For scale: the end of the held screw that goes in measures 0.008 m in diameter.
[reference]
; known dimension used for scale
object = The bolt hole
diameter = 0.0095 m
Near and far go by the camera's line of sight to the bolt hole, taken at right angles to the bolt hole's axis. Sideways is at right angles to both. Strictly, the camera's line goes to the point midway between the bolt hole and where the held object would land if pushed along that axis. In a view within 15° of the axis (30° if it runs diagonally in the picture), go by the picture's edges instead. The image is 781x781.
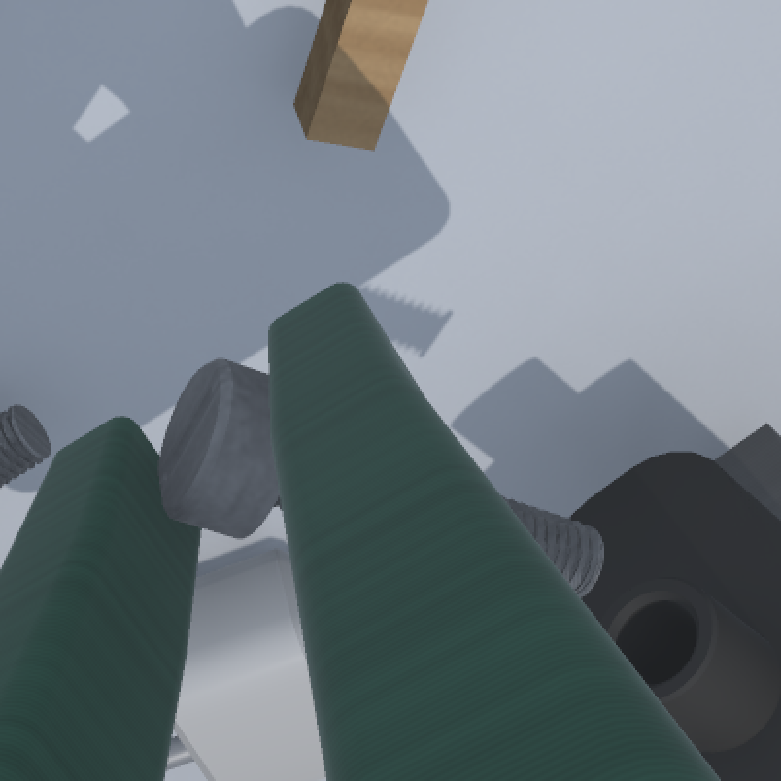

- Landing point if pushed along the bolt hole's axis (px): (649, 615)
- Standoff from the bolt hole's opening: 13 mm
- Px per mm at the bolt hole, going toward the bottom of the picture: 9.7
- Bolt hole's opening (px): (650, 639)
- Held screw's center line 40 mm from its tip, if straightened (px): (313, 364)
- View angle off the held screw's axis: 56 degrees
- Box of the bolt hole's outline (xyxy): [610, 597, 692, 682]

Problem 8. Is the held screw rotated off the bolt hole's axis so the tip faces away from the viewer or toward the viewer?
Toward

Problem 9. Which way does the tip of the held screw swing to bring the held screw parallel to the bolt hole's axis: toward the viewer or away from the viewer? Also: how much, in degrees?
Away, 12 degrees

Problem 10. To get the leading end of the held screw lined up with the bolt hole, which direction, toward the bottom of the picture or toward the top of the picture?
Down

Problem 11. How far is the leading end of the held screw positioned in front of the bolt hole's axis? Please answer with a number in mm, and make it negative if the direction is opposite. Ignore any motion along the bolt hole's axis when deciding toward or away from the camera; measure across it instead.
-2

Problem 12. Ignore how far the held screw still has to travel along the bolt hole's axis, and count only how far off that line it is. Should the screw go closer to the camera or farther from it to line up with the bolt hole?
Closer
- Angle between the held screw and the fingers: 77 degrees
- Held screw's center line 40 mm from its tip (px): (219, 446)
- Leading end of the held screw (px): (580, 564)

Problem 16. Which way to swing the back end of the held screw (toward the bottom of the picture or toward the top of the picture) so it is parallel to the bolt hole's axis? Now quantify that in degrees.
Up, 16 degrees

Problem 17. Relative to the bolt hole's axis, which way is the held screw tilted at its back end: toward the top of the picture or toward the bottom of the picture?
Down
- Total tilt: 19 degrees
